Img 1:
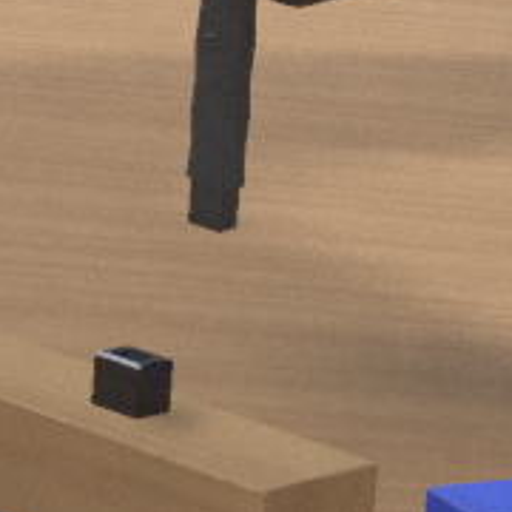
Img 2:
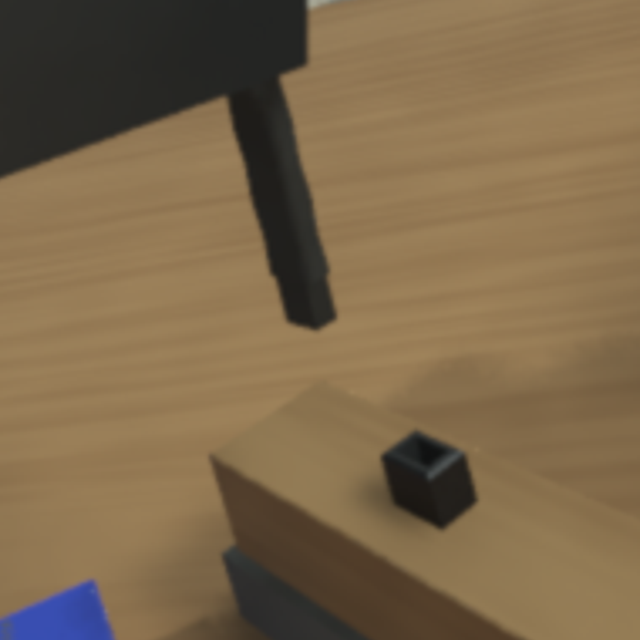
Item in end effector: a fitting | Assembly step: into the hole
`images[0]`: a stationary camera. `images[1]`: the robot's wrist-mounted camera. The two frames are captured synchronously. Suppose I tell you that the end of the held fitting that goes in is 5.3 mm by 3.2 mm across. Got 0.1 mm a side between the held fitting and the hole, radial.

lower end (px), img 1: [212, 225]
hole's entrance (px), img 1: [134, 354]
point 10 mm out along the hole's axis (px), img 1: [140, 278]
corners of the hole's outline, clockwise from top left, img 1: [109, 351], [128, 347], [160, 358], [140, 362]
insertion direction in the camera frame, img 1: [-0.10, 0.97, 0.20]
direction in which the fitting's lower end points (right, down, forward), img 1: [-0.09, 0.96, 0.27]
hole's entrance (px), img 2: [421, 451]
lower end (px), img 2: [312, 321]
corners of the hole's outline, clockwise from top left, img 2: [393, 451], [415, 435], [449, 451], [427, 467]
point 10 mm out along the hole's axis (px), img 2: [400, 374]
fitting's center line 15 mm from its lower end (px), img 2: [280, 197]
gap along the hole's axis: 17.7 mm
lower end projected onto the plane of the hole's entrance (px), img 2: [350, 455]
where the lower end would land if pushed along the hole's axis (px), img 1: [200, 361]
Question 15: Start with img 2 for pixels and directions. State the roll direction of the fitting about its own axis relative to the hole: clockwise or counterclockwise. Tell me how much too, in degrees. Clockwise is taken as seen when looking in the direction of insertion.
Can't tell exactly from this view: probably between 9° clockwise and 20° counterclockwise. I'd look again from closer, or from another side.
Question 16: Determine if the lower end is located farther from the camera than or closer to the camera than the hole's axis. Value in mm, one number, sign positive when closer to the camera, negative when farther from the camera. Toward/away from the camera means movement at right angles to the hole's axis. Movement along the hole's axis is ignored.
-2.6
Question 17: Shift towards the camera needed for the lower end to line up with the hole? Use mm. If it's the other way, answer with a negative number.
+2.6
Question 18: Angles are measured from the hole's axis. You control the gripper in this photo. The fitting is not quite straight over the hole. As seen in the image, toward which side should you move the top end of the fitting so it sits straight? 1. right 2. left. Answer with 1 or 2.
2
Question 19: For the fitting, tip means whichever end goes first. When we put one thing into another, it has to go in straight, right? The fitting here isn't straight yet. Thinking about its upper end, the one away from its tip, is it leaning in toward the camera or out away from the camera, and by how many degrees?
Out away from the camera, 4 degrees.
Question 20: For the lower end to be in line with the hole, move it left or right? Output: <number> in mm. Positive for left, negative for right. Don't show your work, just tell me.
-8.0
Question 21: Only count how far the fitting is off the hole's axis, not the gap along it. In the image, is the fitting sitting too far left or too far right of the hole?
Left
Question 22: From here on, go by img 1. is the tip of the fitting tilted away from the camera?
yes
